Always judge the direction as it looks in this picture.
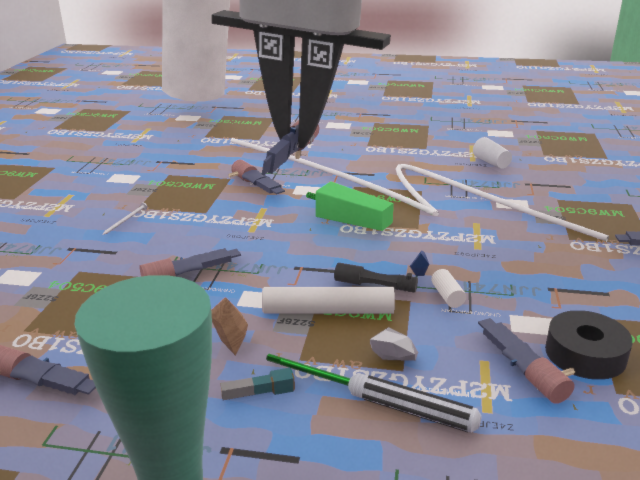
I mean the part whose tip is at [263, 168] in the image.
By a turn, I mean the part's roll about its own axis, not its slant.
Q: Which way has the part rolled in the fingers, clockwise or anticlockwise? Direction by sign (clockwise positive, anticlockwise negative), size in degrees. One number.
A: +8
